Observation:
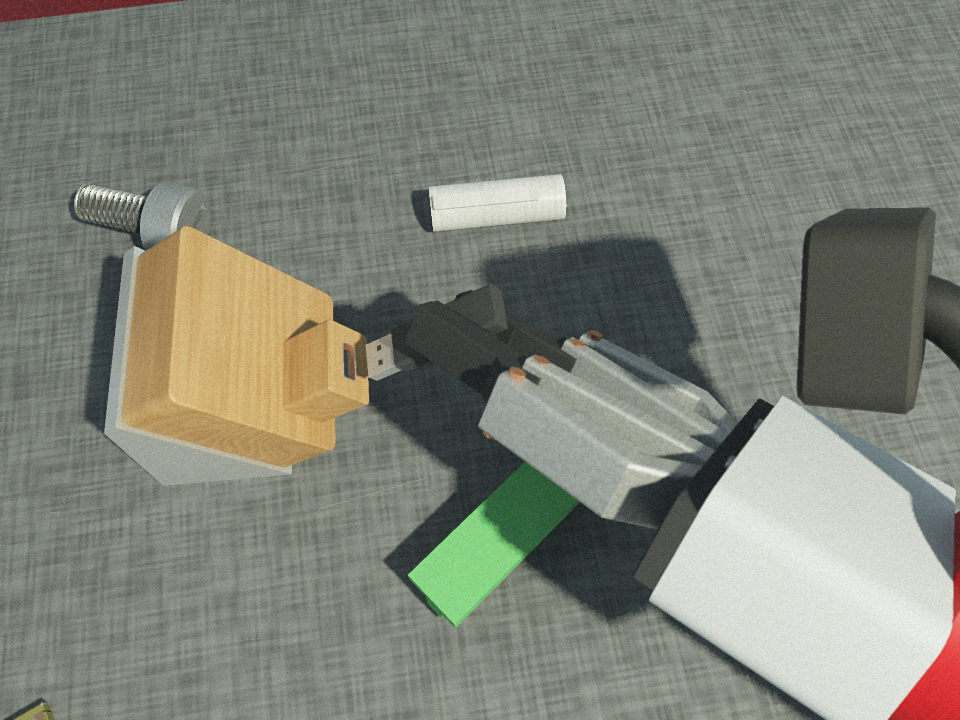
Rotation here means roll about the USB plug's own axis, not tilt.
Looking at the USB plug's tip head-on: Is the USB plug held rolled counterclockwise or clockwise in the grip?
counterclockwise
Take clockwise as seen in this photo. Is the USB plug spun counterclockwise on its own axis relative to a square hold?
no
